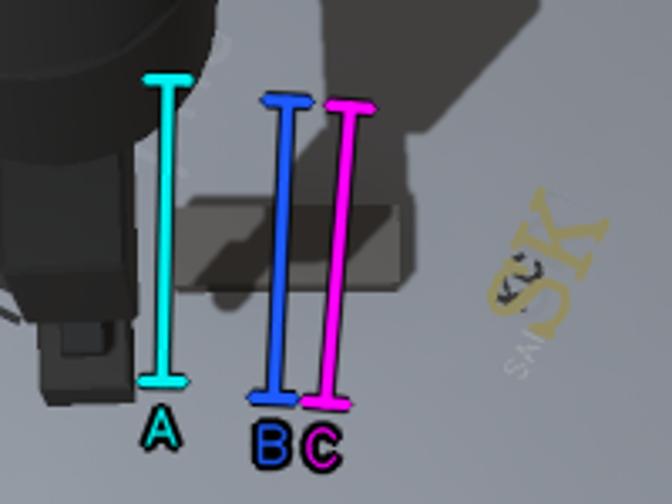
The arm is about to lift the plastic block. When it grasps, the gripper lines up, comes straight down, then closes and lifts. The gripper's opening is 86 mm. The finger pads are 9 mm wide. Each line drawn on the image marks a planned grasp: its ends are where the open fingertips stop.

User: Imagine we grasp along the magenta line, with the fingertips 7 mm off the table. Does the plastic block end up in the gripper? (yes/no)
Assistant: yes
